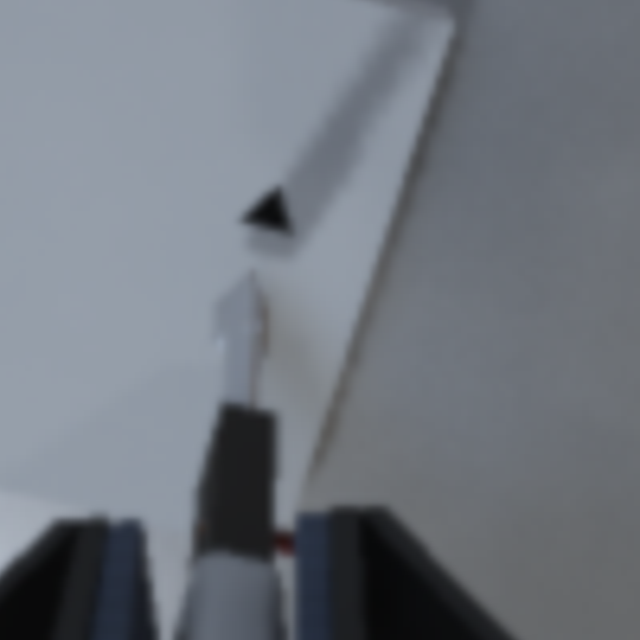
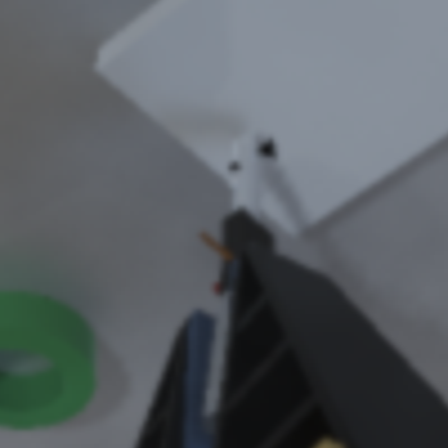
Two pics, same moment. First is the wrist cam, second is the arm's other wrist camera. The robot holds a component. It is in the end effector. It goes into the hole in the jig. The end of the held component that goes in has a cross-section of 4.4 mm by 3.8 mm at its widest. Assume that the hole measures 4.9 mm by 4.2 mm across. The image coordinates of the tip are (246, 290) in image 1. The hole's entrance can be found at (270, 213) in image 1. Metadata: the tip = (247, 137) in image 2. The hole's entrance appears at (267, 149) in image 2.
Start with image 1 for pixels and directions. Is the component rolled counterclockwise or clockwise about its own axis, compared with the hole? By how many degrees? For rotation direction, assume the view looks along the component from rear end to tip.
Unclear from this view: probably between 13.0° clockwise and 17.0° counterclockwise. A closer look or another angle would help.
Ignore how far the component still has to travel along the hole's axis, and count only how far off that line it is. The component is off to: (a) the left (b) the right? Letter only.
a
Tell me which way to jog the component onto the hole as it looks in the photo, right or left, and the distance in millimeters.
Right, 1.5 millimeters
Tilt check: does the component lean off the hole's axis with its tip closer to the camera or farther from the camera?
closer
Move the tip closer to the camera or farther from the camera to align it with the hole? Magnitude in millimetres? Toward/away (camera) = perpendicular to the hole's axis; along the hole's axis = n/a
closer, 5.8 mm
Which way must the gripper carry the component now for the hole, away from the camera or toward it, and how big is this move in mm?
Toward the camera, 5.8 mm.
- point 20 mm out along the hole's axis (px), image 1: (266, 312)
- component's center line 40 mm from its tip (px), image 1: (227, 608)
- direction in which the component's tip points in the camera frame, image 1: [0.01, -0.64, 0.77]
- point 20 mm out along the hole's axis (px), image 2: (279, 229)
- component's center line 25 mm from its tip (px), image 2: (248, 235)
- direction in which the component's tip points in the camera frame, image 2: [0.02, -0.56, 0.83]
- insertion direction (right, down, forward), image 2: [-0.05, -0.60, 0.80]
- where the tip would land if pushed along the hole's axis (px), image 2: (245, 128)
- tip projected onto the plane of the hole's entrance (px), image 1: (247, 278)
